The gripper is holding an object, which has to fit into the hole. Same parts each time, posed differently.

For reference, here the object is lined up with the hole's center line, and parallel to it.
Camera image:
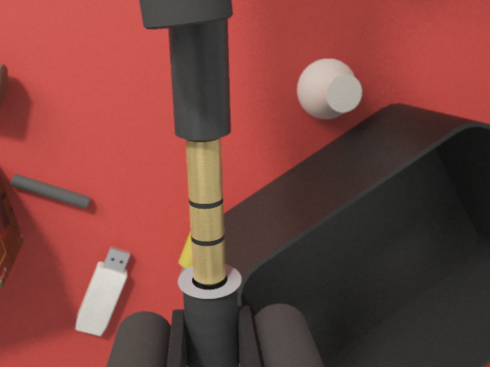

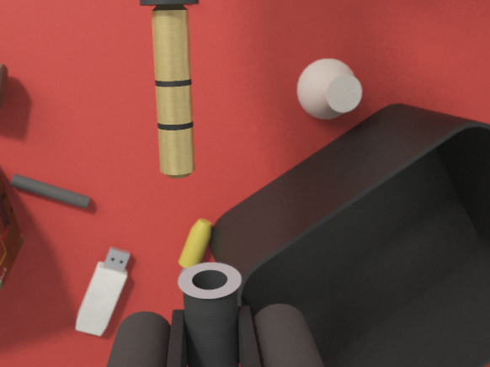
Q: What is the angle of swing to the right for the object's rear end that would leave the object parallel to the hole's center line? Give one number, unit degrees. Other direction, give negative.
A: -1
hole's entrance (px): [209, 279]
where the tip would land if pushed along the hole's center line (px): [184, 279]
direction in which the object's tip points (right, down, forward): [0.03, 0.97, 0.23]

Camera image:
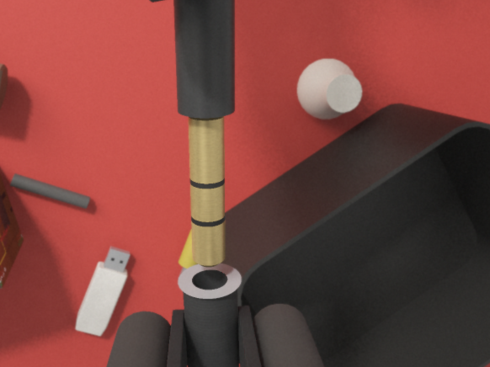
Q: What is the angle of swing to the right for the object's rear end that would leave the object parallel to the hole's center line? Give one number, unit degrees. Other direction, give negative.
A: -1
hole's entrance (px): [209, 279]
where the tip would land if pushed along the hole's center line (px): [209, 279]
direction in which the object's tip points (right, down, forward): [0.01, 0.95, 0.31]

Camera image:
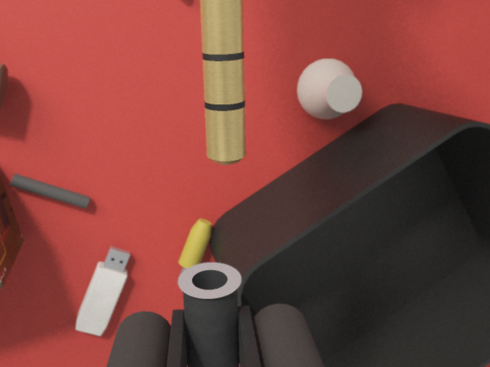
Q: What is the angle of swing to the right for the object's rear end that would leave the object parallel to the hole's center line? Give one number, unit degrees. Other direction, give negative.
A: 0
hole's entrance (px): [209, 279]
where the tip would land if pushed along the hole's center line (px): [231, 306]
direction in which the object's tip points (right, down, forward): [0.04, 0.95, 0.30]

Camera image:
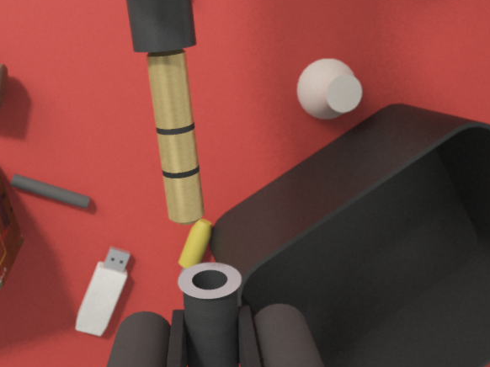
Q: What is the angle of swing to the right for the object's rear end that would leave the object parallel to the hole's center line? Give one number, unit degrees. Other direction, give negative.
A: 4
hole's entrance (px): [209, 279]
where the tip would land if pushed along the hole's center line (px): [191, 296]
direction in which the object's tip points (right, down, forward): [0.10, 0.95, 0.29]
